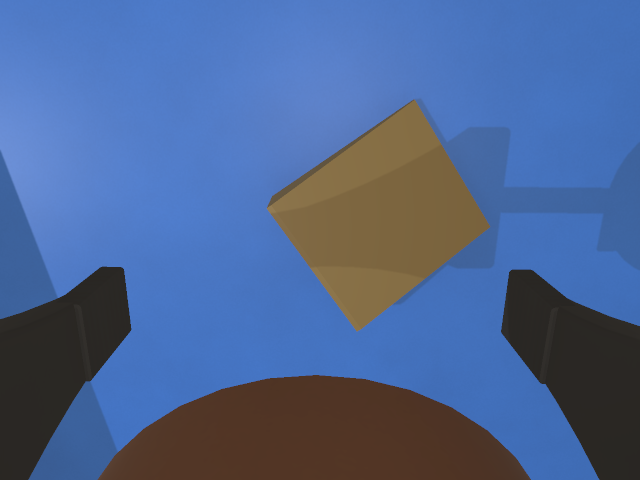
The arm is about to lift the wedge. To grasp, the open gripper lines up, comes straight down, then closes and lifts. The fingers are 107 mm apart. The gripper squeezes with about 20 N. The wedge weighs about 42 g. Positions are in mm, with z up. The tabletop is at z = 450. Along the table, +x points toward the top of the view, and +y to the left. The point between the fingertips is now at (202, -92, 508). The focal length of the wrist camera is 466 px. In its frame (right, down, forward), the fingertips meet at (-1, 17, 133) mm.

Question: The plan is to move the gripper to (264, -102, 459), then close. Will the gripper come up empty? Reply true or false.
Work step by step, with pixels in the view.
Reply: Open fingertips: (191, 76) and (499, 79)
Their height above the table: 9 mm
Way in: clear.
Between the pads: nothing. They close 5 mm short of it.
Answer: true

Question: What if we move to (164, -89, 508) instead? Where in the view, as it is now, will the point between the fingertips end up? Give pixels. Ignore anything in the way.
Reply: (310, 412)

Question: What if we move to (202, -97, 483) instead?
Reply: (334, 268)

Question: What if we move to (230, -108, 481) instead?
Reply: (366, 185)

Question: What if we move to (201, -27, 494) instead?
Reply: (111, 283)
